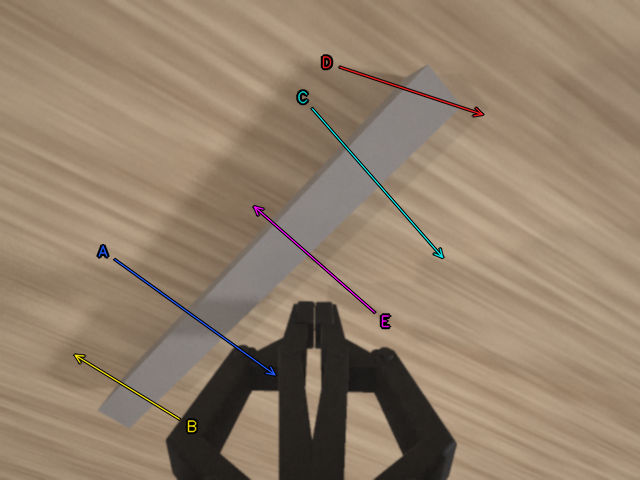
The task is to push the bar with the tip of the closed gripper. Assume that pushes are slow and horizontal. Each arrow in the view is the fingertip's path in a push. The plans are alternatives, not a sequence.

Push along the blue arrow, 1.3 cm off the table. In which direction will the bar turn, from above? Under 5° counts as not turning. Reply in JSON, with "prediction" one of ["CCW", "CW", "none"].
{"prediction": "CCW"}

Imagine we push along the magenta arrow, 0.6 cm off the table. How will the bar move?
It slides, and turns counterclockwise by about 25° (seen from above).
